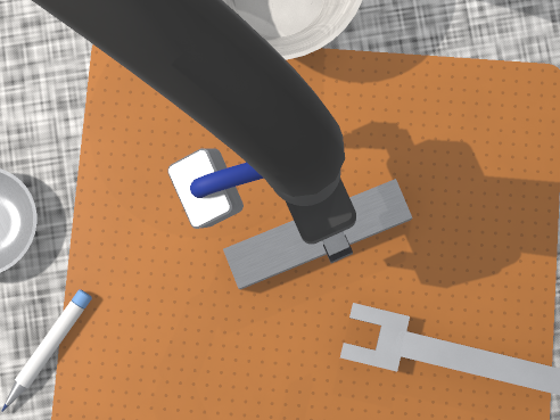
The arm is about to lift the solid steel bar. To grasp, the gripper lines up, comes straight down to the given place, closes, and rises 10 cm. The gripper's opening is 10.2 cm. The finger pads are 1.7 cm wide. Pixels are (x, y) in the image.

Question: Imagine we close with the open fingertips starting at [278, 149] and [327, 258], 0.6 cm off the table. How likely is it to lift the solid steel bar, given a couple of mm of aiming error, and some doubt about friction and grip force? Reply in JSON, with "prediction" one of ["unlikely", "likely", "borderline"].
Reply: {"prediction": "likely"}
